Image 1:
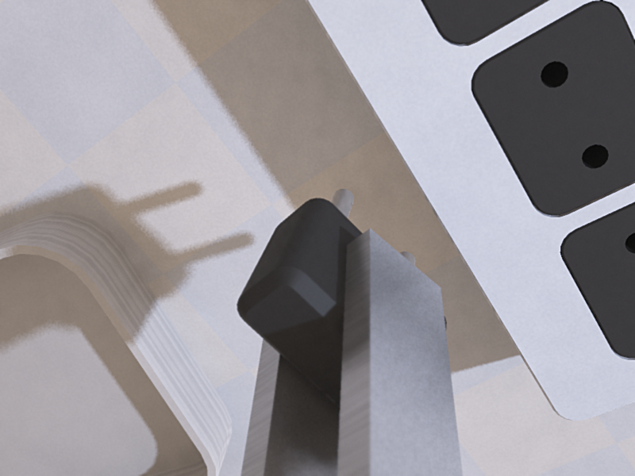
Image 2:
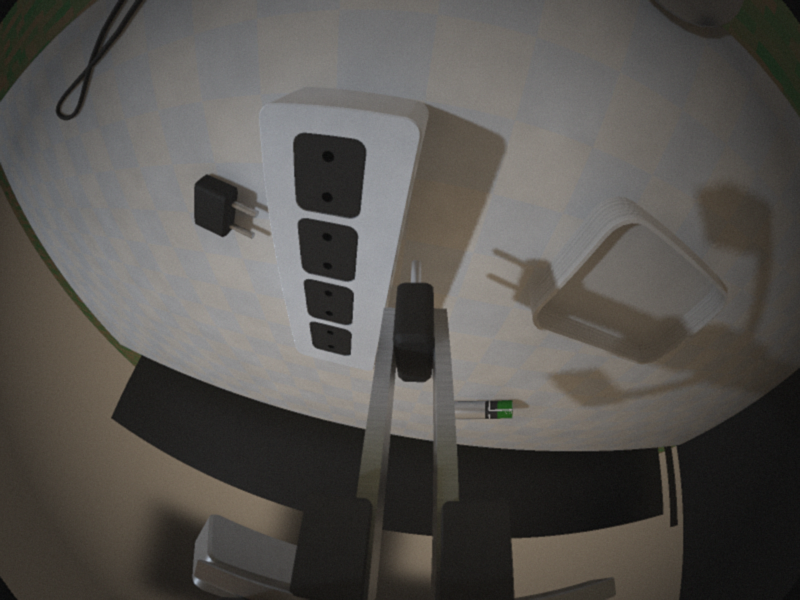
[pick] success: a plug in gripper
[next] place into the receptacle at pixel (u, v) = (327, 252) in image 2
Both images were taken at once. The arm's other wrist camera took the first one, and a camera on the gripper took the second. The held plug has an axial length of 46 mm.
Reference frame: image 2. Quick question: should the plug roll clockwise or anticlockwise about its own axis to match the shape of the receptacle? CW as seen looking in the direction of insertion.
Clockwise
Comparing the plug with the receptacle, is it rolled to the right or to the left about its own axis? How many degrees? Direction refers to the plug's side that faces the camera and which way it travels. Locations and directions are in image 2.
Left, 12°
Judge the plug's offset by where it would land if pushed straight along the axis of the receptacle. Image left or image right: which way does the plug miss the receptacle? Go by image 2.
Image right
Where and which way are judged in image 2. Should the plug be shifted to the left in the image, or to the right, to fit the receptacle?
It should be shifted to the left.
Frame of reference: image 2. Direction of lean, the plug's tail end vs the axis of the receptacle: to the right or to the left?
Right
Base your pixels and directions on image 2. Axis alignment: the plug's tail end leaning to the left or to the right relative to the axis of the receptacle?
Right
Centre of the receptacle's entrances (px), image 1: (575, 116)
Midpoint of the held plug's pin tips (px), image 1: (375, 228)
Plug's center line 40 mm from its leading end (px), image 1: (343, 345)
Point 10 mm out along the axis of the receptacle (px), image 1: (587, 132)
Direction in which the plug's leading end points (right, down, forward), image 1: [0.20, -0.49, 0.85]
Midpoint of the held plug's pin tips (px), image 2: (416, 277)
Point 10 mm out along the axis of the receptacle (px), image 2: (320, 266)
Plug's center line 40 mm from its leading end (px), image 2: (414, 352)
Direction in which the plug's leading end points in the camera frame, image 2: [0.06, -0.77, 0.64]
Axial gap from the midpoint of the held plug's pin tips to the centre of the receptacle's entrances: 3.8 mm
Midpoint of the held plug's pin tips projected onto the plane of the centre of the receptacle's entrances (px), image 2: (417, 271)
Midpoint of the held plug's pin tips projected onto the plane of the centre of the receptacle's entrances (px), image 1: (375, 220)
